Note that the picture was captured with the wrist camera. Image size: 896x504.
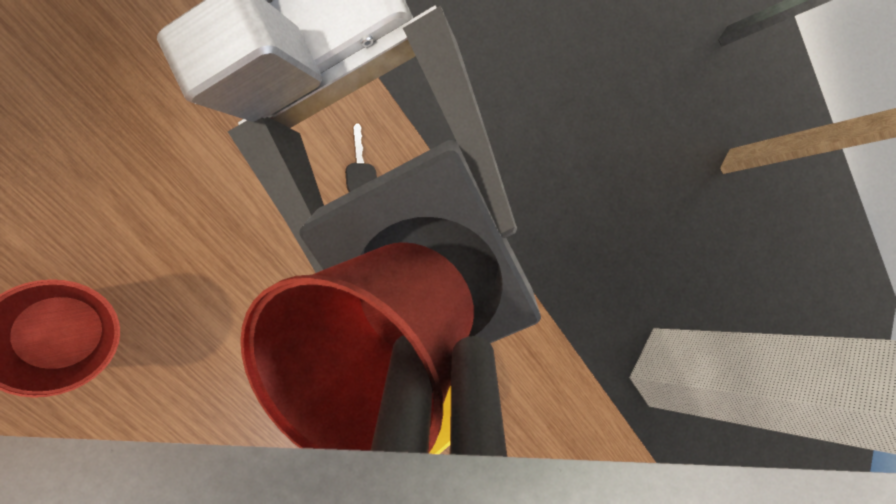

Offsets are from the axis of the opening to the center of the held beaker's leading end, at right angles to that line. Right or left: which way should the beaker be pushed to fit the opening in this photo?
It should be pushed to the right.

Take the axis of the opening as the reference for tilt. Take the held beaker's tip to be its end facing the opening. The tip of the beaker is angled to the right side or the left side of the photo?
It is angled to the right side.

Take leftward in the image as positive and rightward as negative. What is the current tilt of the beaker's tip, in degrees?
-20°
